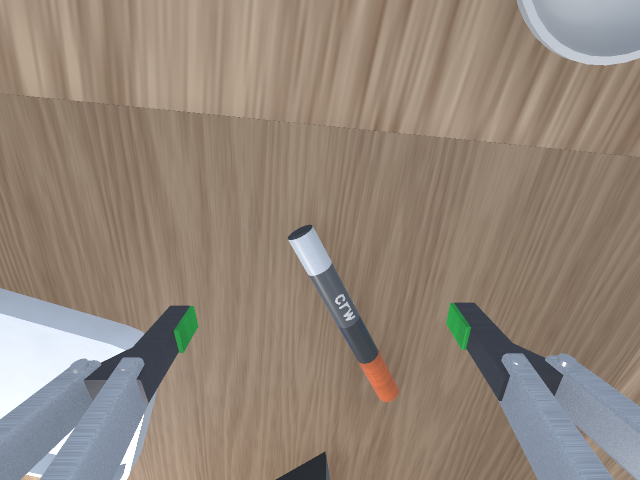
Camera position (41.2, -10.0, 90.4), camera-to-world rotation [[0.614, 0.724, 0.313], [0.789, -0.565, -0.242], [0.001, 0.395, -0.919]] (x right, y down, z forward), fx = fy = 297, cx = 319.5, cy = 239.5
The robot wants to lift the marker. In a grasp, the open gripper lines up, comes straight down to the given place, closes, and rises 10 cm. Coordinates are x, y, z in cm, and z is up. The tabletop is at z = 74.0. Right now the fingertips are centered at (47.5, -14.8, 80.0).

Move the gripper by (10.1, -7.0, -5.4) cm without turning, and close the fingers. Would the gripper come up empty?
Yes.

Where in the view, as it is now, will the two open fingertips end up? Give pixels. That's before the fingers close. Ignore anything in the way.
(258, 402) and (400, 401)

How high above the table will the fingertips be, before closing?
0.6 cm

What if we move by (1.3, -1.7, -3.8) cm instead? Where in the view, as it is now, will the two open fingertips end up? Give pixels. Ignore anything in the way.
(218, 304) and (405, 302)

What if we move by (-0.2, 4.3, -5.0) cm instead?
(282, 216) and (480, 214)
